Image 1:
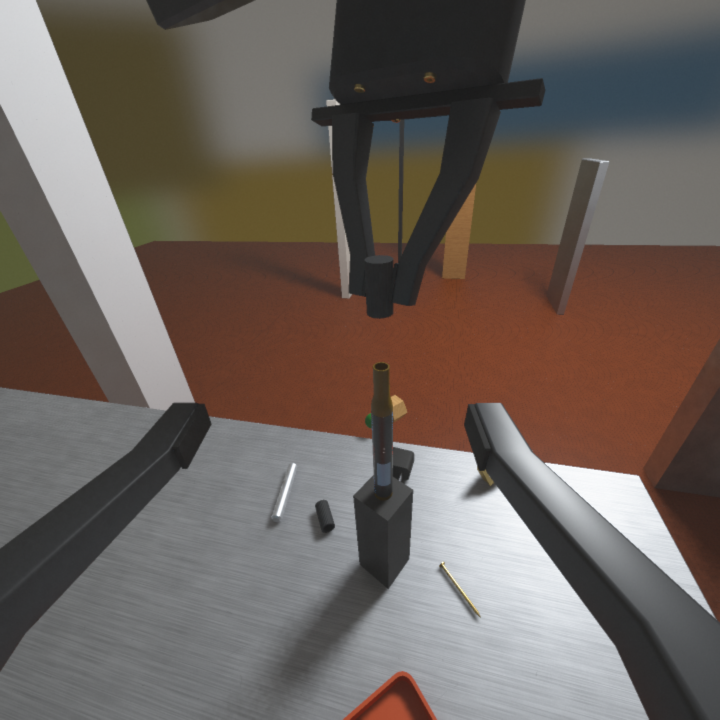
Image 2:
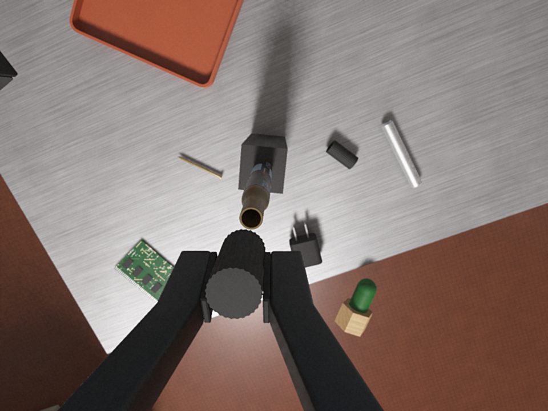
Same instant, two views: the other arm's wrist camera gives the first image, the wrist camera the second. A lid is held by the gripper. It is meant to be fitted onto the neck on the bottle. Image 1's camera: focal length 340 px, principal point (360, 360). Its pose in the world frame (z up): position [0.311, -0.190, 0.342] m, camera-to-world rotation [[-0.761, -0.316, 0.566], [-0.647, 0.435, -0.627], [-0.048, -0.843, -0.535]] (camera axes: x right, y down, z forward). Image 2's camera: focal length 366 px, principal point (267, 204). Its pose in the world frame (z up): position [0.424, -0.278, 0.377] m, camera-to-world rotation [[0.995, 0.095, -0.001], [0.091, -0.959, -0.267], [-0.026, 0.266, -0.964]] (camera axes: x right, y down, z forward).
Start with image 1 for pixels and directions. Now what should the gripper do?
It's lined up and straight, so guide it straight on.
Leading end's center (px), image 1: (380, 313)
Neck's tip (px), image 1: (381, 366)
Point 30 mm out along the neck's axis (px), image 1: (380, 322)
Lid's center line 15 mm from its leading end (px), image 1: (379, 287)
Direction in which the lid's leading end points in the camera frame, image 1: [0.05, 0.84, 0.53]
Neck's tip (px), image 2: (251, 218)
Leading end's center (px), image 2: (243, 249)
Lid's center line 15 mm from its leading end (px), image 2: (239, 269)
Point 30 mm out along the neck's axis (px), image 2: (245, 244)
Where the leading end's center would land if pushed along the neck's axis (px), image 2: (251, 217)
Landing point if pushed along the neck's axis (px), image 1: (380, 366)

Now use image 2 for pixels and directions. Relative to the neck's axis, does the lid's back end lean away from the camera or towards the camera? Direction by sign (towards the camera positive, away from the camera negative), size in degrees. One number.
0
